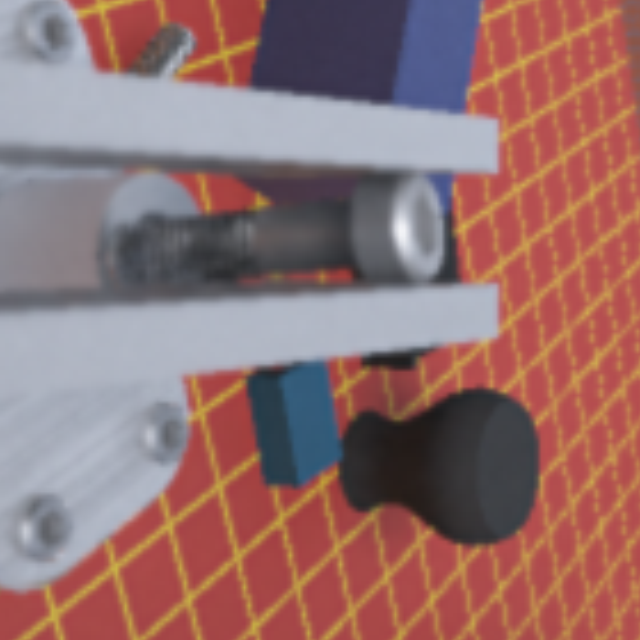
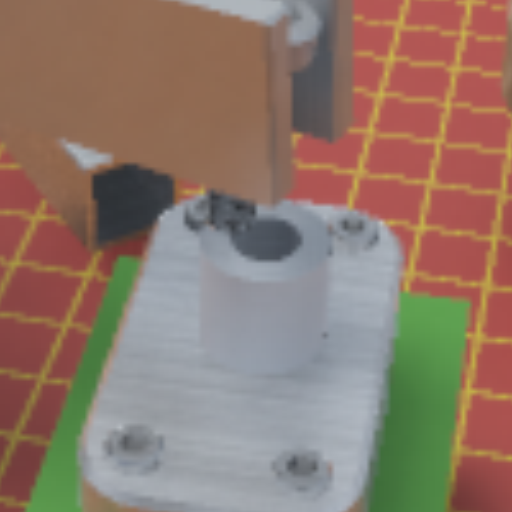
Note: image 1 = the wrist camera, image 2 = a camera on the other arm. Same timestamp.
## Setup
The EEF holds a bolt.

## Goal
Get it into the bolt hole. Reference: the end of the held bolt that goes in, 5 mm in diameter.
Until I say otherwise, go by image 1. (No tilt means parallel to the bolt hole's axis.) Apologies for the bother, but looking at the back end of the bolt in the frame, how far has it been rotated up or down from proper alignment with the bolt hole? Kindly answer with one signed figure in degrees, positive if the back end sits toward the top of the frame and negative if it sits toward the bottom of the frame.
+4°
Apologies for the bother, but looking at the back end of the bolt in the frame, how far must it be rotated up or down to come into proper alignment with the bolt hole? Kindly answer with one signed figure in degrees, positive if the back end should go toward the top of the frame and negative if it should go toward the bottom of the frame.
-4°
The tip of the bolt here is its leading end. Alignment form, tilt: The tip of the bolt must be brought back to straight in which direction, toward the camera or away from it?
The tip must be brought back 9° away from the camera.
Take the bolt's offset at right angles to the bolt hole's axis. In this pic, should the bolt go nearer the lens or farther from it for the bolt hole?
Farther
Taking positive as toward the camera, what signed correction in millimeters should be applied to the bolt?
-4.2 mm
